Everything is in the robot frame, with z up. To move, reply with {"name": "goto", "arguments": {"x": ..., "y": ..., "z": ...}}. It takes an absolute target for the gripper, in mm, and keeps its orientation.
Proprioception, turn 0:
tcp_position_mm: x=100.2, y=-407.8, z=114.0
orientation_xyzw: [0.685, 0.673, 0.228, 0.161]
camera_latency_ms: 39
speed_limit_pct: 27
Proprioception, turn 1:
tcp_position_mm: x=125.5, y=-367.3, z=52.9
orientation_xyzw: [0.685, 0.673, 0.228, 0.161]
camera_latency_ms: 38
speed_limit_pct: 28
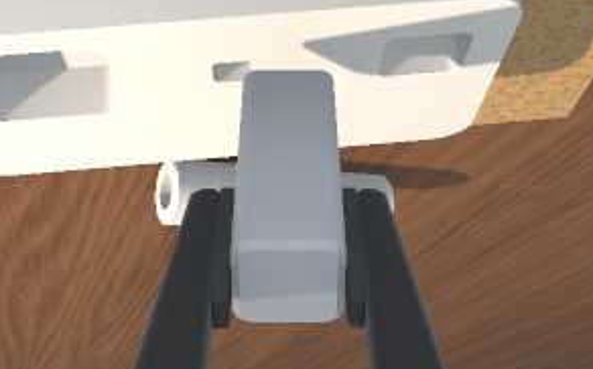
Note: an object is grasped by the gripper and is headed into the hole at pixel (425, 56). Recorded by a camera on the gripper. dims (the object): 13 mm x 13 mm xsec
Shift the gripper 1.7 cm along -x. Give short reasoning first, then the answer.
Now at x=125.5, y=-367.3, z=52.9
Move by x=-17.0, y=0.0, z=0.0
x: 125.5 - 17.0 = 108.5
y: -367.3 + 0.0 = -367.3
z: 52.9 + 0.0 = 52.9
Answer: {"name": "goto", "arguments": {"x": 108.5, "y": -367.3, "z": 52.9}}
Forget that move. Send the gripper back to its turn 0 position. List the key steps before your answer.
Now at x=125.5, y=-367.3, z=52.9
Move by x=-25.3, y=-40.5, z=61.1
x: 125.5 - 25.3 = 100.2
y: -367.3 - 40.5 = -407.8
z: 52.9 + 61.1 = 114.0
Answer: {"name": "goto", "arguments": {"x": 100.2, "y": -407.8, "z": 114.0}}
